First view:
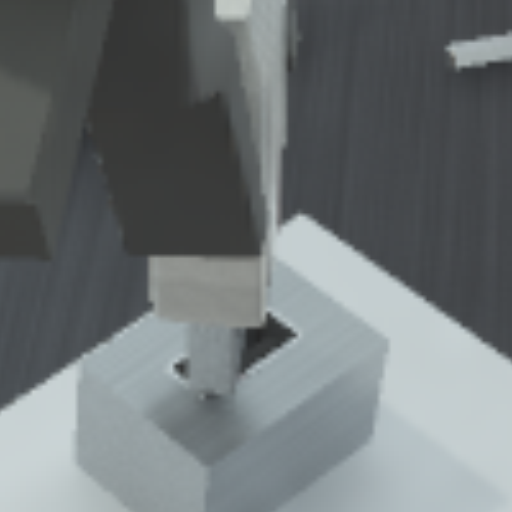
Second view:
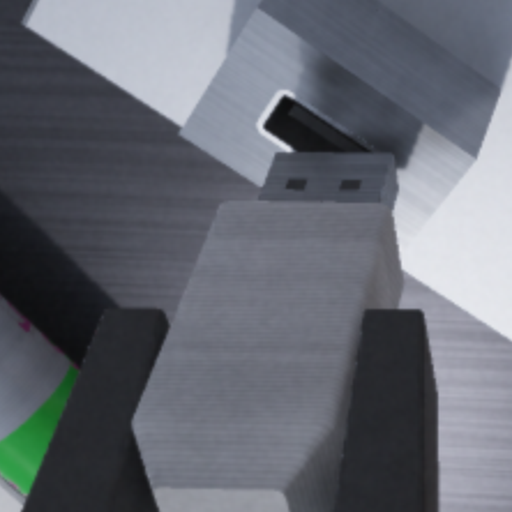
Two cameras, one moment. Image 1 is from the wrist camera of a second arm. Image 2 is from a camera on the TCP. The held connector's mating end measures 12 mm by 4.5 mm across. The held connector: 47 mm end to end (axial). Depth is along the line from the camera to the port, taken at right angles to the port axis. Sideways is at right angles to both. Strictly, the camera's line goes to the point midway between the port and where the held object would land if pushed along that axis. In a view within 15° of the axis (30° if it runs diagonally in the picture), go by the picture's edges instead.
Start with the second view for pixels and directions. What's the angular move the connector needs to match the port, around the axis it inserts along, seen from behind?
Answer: 38 degrees clockwise

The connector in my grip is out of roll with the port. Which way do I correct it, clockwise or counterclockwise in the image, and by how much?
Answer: Clockwise, by 38°.

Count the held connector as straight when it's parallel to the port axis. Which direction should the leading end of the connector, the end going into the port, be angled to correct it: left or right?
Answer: right

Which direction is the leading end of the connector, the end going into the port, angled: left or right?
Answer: left

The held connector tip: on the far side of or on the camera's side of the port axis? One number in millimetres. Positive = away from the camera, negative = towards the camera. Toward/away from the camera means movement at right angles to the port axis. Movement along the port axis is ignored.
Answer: 0.6

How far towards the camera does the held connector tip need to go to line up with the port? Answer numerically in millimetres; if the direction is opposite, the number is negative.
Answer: 0.6

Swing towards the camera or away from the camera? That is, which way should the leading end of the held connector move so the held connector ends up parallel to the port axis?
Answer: away

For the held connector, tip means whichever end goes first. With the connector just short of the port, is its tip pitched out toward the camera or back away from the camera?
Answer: Out toward the camera
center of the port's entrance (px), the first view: (234, 351)
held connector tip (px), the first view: (219, 346)
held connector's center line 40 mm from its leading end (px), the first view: (216, 40)
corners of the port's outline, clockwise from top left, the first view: (170, 368), (261, 306), (299, 335), (207, 398)
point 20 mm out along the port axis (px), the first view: (252, 203)
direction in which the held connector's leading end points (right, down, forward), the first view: [0.11, 0.69, 0.71]
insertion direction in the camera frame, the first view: [0.03, 0.72, 0.69]
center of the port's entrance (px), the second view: (326, 146)
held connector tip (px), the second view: (338, 170)
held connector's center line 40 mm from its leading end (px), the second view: (247, 451)
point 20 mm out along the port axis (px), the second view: (270, 256)
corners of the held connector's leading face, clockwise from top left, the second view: (274, 150), (394, 152), (400, 189), (283, 187)
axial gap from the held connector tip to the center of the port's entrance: 1.9 mm
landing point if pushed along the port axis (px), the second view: (342, 160)
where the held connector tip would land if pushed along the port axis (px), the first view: (217, 359)

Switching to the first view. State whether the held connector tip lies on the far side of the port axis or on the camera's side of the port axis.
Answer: camera's side
